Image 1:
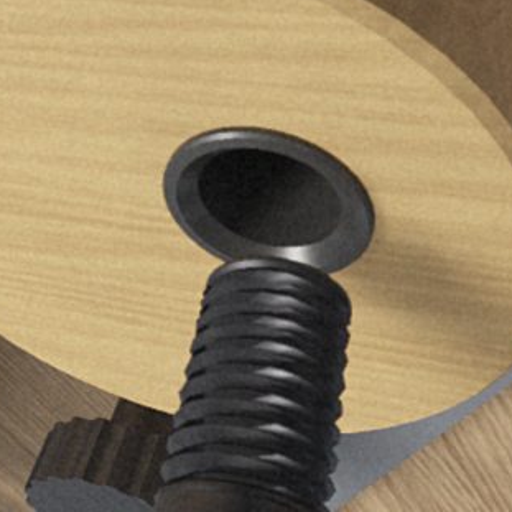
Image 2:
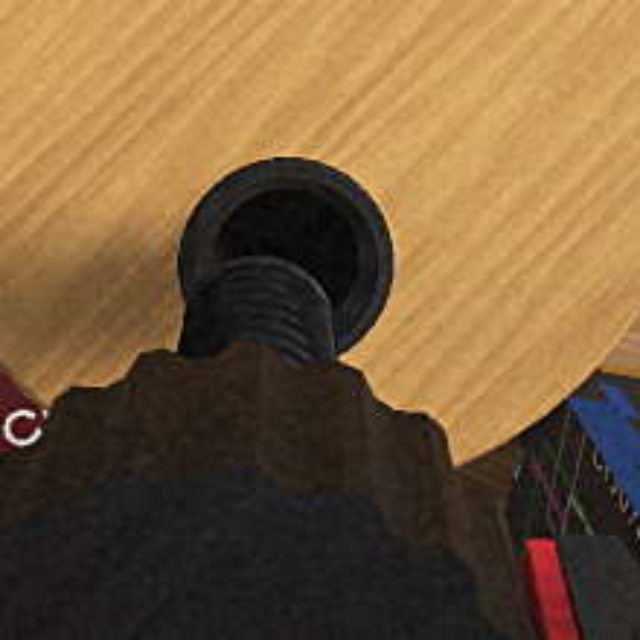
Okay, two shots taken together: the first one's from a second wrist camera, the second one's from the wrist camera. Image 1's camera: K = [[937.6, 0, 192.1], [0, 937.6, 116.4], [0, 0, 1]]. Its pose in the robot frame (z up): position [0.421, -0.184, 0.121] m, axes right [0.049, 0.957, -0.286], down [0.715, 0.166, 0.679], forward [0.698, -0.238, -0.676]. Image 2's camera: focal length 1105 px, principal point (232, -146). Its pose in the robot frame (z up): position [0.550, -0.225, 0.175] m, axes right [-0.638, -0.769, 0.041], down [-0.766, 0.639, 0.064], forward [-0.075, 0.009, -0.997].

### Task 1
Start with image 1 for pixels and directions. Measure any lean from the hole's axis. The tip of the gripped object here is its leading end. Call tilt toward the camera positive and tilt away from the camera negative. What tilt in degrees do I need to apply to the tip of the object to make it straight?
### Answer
-2.8°

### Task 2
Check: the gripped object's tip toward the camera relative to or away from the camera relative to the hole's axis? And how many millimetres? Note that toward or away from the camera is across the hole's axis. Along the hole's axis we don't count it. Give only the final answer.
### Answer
0.3 mm away

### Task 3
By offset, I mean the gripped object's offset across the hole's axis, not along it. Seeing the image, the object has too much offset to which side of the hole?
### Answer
The right

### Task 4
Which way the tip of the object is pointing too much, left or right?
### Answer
It points too much to the left.

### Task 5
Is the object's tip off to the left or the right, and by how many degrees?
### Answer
The left, 5.3°
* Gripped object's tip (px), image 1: (278, 295)
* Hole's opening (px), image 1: (263, 213)
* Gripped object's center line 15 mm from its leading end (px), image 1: (255, 432)
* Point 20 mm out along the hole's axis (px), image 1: (215, 367)
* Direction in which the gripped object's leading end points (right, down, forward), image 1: [0.20, -0.73, 0.65]
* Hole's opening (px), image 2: (287, 268)
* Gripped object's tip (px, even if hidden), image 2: (260, 325)
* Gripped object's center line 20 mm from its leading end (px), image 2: (251, 442)
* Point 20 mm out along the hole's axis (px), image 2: (306, 361)
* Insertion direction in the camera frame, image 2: [-0.04, -0.06, 1.00]
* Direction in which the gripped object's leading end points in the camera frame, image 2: [0.06, -0.07, 1.00]
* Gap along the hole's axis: 9.6 mm
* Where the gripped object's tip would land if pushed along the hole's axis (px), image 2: (254, 283)
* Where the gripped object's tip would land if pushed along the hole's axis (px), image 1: (297, 225)
